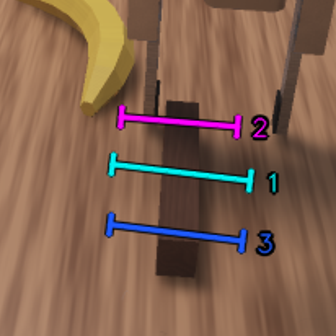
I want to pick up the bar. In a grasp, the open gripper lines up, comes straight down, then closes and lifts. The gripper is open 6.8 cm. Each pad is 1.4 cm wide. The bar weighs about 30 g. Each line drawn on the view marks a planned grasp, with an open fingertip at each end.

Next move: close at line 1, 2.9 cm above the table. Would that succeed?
No
